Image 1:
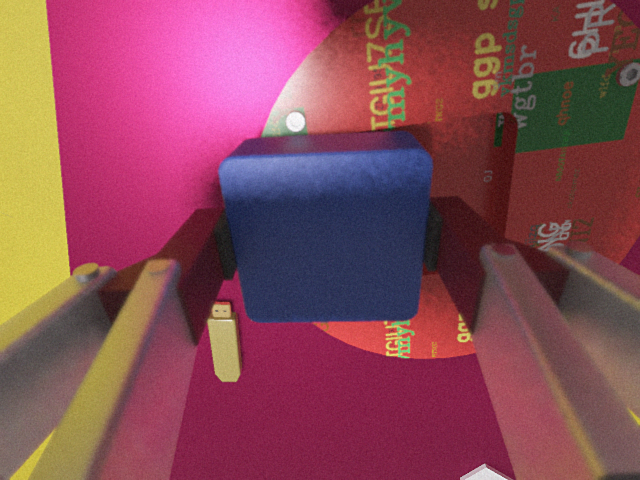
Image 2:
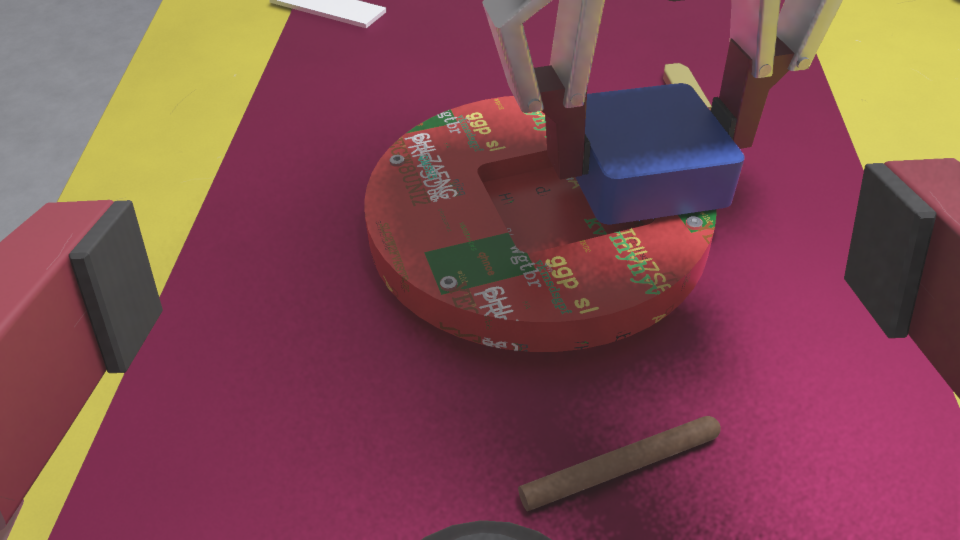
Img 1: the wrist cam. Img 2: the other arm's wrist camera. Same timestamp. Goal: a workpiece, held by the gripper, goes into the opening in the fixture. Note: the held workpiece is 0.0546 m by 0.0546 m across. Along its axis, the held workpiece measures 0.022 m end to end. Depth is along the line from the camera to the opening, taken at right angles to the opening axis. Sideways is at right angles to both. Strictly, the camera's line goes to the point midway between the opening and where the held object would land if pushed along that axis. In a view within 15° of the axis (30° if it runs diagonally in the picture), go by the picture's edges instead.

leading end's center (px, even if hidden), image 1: (329, 216)
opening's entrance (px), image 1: (425, 207)
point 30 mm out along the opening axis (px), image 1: (454, 250)
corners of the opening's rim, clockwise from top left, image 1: (334, 135), (520, 109), (501, 266), (351, 283)
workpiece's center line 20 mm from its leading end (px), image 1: (327, 245)
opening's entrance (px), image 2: (563, 192)
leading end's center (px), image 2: (642, 173)
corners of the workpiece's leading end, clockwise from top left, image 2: (558, 143), (678, 127), (733, 206), (601, 225)
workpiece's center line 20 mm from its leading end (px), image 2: (650, 131)
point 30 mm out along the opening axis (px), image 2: (567, 130)
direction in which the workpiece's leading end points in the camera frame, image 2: [-0.02, 0.72, 0.70]
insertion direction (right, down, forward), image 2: [0.02, 0.71, 0.70]
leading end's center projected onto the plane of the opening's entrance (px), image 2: (641, 178)
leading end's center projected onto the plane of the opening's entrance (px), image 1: (328, 213)
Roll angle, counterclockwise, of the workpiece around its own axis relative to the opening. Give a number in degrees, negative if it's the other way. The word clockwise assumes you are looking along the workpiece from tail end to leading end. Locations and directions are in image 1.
-5
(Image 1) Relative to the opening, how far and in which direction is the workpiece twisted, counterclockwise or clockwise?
It's twisted 5° clockwise.
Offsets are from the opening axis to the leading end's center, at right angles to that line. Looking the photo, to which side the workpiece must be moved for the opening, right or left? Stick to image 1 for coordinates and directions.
Right
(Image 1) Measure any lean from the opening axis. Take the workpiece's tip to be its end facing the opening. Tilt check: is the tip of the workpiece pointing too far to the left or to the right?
right
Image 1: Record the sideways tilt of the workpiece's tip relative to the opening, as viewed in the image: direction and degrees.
Right, 2°
